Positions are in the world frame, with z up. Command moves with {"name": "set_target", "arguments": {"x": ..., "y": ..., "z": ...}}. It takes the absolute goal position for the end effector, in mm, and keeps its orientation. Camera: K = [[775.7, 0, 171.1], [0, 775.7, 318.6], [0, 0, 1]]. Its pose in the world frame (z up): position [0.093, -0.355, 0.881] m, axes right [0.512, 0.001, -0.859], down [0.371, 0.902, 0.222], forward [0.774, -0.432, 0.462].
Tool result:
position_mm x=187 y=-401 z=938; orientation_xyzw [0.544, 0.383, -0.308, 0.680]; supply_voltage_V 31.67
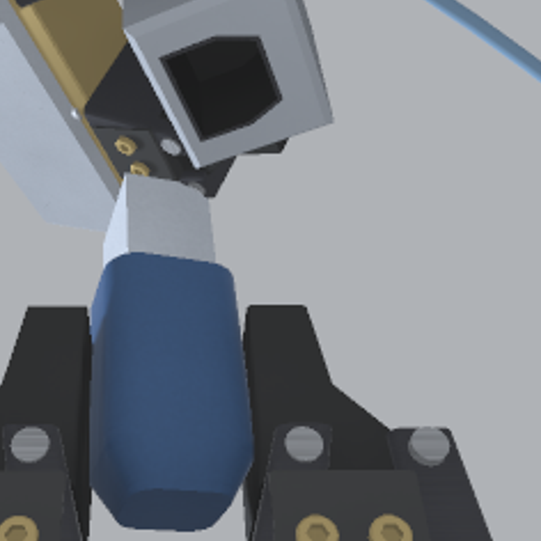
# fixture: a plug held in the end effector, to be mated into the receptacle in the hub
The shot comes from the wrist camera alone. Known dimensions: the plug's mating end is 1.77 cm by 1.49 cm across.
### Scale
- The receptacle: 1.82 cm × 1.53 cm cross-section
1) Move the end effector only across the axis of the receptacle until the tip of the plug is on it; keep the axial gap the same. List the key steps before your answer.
Now at x=187 y=-401 z=938
Move by x=-3 y=-3 z=-17
x: 187 - 3 = 184
y: -401 - 3 = -404
z: 938 - 17 = 921
So: {"name": "set_target", "arguments": {"x": 184, "y": -404, "z": 921}}
